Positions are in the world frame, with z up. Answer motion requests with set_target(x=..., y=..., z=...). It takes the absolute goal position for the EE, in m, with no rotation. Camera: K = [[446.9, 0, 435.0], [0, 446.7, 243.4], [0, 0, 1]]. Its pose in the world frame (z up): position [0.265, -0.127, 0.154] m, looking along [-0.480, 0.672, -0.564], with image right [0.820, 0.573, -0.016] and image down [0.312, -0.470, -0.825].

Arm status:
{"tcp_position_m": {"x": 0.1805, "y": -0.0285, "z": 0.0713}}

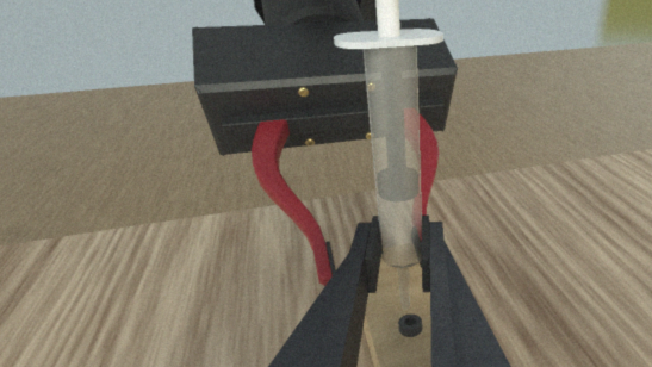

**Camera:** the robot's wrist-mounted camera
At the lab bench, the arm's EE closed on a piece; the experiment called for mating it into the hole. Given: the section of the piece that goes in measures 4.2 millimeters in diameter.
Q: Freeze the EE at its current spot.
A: set_target(x=0.1805, y=-0.0285, z=0.0713)

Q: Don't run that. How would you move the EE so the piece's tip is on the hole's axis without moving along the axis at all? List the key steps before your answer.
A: Now at {"x": 0.1805, "y": -0.0285, "z": 0.0713}
Move by {"x": -0.0009, "y": 0.0031, "z": 0.0000}
x: 0.1805 - 0.0009 = 0.1796
y: -0.0285 + 0.0031 = -0.0254
z: 0.0713 + 0.0000 = 0.0713
=> set_target(x=0.1796, y=-0.0254, z=0.0713)
